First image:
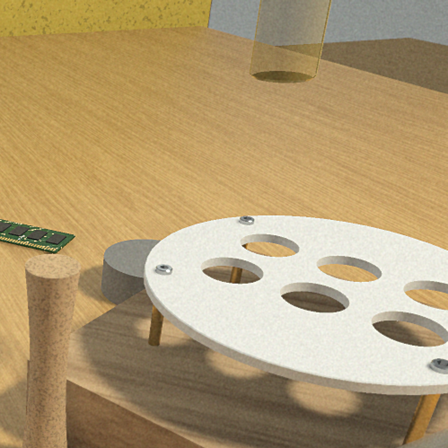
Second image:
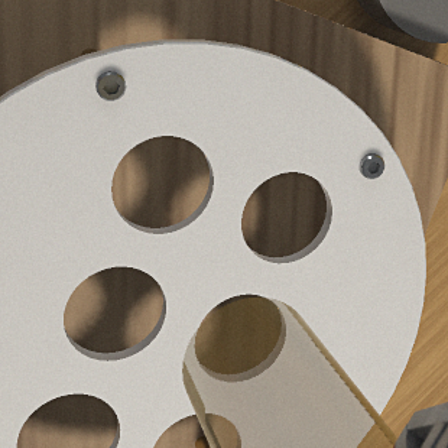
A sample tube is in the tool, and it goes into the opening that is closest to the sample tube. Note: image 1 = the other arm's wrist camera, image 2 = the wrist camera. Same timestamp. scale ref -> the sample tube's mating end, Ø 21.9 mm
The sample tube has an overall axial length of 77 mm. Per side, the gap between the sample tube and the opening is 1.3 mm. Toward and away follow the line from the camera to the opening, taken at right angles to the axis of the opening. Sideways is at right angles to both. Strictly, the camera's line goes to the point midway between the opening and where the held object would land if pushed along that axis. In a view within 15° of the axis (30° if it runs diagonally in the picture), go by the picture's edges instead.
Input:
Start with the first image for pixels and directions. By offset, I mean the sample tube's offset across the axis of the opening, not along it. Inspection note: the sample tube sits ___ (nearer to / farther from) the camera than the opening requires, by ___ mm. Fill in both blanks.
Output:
Nearer to, 2.3 mm
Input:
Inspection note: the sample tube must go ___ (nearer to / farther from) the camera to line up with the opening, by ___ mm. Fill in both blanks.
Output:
Farther from, 2.3 mm
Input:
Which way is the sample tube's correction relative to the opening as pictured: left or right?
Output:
Left
